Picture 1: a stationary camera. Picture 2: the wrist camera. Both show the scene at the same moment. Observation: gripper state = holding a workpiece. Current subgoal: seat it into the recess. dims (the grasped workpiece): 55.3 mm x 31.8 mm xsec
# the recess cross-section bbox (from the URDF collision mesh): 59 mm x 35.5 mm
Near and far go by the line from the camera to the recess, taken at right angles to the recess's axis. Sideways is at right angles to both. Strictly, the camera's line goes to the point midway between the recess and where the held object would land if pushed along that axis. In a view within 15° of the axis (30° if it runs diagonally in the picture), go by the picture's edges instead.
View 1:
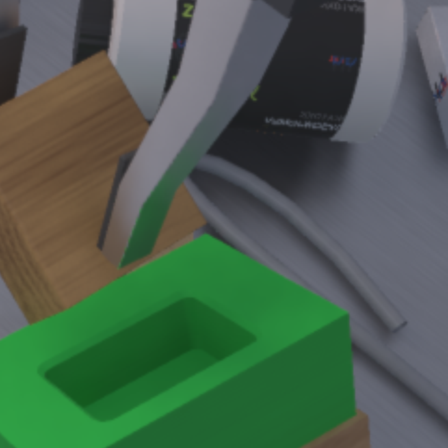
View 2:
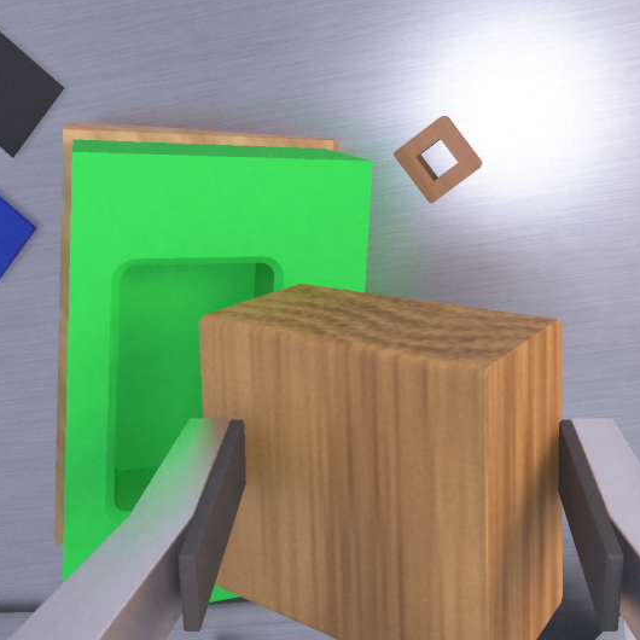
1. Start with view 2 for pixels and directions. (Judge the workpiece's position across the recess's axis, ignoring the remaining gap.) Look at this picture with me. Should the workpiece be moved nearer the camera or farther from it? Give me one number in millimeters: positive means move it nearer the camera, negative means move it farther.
+4 mm
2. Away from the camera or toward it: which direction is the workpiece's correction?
Toward the camera.
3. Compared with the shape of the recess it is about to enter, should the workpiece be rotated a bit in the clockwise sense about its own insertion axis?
Yes
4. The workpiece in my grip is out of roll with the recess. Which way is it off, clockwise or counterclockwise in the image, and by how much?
Counterclockwise, by 4°.
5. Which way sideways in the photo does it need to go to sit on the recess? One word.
left
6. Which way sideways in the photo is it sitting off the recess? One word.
right
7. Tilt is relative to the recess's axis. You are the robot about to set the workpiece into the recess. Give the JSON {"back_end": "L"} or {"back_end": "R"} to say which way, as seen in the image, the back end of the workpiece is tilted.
{"back_end": "R"}
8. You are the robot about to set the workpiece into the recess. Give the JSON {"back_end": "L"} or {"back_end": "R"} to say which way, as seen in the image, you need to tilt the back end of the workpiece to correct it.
{"back_end": "L"}
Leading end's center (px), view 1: [117, 274]
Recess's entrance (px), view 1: [148, 351]
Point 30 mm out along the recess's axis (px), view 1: [134, 271]
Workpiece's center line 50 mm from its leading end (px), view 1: [34, 135]
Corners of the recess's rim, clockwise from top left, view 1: [39, 368], [188, 289], [260, 333], [102, 420]
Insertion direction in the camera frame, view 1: [0.24, 0.82, 0.52]
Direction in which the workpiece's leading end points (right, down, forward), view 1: [0.51, 0.86, -0.01]
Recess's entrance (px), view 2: [197, 388]
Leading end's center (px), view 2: [260, 425]
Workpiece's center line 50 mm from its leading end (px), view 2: [469, 482]
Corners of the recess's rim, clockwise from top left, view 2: [121, 267], [276, 264], [265, 496], [113, 518]
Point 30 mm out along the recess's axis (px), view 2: [218, 442]
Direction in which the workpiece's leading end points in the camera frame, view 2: [-0.84, -0.03, 0.54]
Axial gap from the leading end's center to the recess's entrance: 25 mm
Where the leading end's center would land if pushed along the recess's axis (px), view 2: [238, 384]
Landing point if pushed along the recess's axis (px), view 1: [129, 338]
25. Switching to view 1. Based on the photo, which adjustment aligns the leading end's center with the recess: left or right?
Right
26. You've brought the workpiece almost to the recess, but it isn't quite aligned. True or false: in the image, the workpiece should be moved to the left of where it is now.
False
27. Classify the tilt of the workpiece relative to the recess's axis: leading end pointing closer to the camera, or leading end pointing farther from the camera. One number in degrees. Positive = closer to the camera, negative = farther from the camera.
29
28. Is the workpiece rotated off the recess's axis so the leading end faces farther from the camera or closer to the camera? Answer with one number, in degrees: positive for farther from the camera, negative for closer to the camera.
-29
